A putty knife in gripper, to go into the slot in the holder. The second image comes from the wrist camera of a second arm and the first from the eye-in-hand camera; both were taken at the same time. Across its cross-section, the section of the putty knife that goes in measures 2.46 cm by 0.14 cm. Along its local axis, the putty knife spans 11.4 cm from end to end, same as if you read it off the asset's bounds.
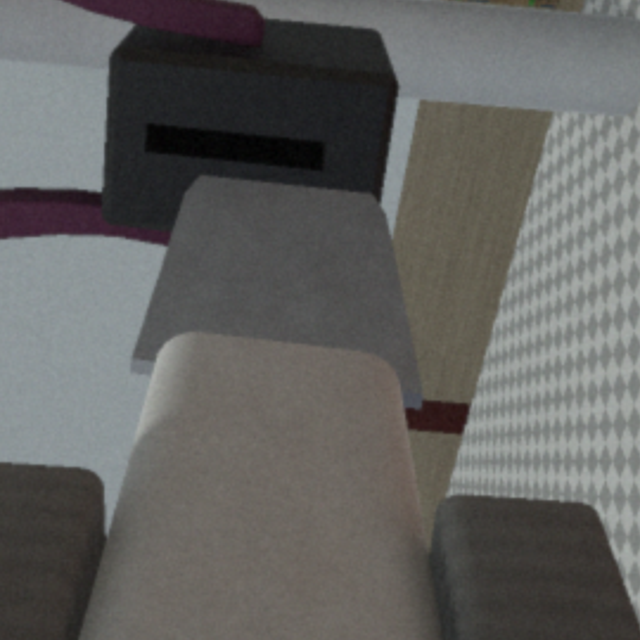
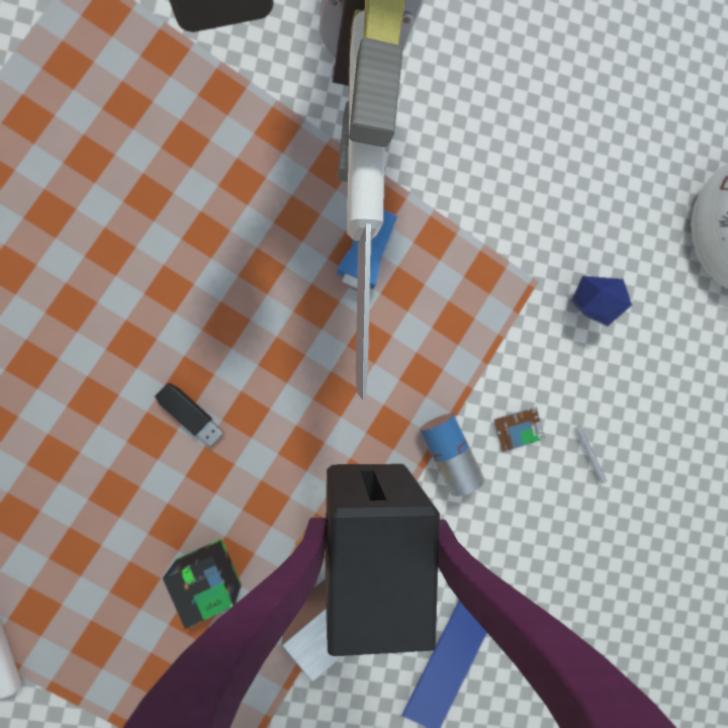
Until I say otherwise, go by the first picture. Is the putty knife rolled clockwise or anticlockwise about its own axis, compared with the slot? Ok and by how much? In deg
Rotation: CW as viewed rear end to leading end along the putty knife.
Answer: 0 degrees

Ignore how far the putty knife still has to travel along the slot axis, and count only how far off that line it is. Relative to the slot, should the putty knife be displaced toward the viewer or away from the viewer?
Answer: Away from the viewer

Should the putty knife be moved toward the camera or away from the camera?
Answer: away from the camera

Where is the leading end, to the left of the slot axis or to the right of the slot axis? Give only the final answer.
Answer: Right

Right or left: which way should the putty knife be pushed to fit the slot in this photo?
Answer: It should be pushed to the left.

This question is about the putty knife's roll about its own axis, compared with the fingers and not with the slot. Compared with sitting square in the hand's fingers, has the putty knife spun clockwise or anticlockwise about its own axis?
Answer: Clockwise

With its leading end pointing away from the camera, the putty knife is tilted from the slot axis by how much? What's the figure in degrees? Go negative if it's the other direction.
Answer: 0
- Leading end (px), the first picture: [285, 187]
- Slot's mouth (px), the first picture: [234, 147]
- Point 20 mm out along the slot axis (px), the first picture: [225, 189]
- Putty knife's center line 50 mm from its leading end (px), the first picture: [275, 375]
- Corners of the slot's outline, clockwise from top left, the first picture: [146, 122], [327, 142], [323, 171], [144, 152]
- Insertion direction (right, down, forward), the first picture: [0.11, -0.36, 0.93]
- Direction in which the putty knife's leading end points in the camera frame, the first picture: [0.11, -0.36, 0.93]
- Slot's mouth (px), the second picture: [372, 484]
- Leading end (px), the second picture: [360, 396]
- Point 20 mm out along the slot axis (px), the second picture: [373, 419]
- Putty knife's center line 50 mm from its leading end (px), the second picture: [363, 239]
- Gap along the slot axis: 26 mm
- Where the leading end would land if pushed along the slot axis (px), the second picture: [358, 476]
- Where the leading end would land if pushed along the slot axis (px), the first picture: [288, 132]

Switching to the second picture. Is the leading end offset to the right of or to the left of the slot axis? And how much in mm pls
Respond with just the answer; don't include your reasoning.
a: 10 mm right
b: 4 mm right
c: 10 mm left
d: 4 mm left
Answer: d

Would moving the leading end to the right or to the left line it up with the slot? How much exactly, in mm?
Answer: Right, 4 mm

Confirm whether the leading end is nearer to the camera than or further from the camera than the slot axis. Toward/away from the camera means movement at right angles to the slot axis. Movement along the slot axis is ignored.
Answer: Further
